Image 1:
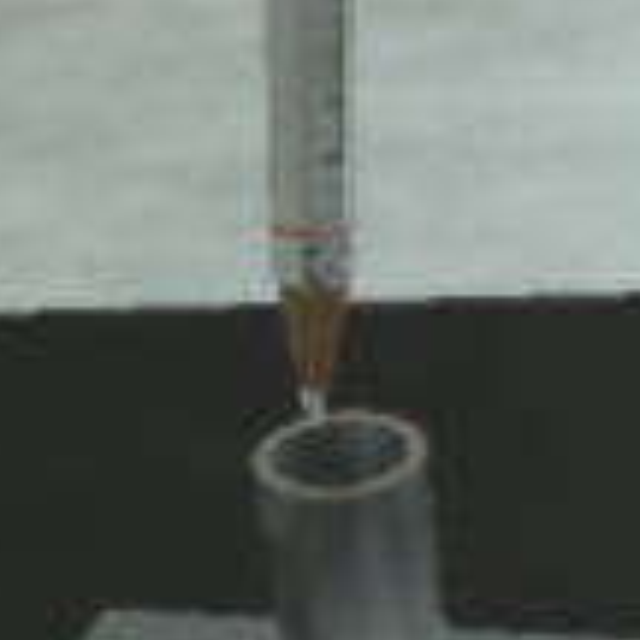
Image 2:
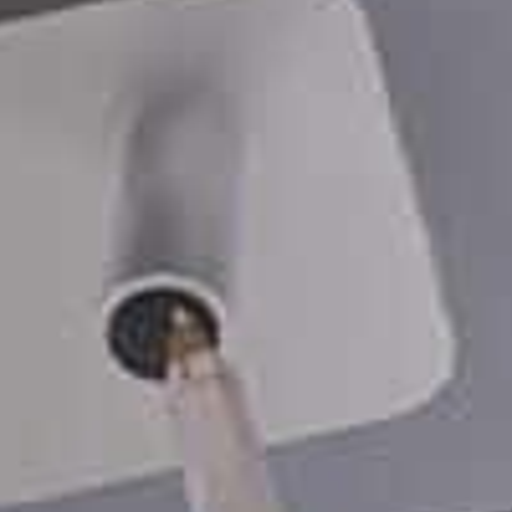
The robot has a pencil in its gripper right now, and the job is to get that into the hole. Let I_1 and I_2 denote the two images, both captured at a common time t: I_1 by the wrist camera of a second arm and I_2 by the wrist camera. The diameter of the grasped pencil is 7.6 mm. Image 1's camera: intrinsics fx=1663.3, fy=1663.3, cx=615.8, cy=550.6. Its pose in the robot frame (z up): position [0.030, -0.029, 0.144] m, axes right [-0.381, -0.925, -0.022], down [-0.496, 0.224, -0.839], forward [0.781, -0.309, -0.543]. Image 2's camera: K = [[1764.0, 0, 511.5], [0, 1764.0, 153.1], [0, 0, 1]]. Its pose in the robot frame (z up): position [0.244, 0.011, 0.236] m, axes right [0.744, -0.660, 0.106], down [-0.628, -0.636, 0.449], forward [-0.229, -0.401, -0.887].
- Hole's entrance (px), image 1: (340, 453)
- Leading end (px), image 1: (314, 425)
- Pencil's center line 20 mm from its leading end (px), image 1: (312, 204)
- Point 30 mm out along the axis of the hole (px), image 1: (297, 125)
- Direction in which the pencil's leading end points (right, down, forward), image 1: [-0.06, 0.93, 0.38]
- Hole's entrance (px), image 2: (163, 335)
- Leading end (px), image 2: (179, 313)
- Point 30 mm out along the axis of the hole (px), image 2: (141, 509)
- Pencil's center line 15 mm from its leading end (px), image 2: (201, 390)
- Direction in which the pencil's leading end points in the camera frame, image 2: [-0.31, -0.44, 0.84]
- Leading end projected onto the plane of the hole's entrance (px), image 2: (180, 307)
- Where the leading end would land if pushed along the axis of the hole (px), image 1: (316, 436)
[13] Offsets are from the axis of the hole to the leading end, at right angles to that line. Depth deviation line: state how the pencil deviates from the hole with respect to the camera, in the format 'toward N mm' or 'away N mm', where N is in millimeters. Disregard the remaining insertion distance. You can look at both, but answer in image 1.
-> away 4 mm
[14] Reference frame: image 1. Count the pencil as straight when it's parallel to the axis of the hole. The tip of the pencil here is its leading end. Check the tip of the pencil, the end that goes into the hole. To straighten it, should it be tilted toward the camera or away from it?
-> Away from it
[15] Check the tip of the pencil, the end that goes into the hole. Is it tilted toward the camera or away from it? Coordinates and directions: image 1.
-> Toward the camera
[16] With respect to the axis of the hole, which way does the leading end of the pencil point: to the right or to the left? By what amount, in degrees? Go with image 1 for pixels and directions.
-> 6.6 degrees left
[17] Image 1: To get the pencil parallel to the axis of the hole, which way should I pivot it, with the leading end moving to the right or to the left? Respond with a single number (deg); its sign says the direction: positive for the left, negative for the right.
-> -6.6
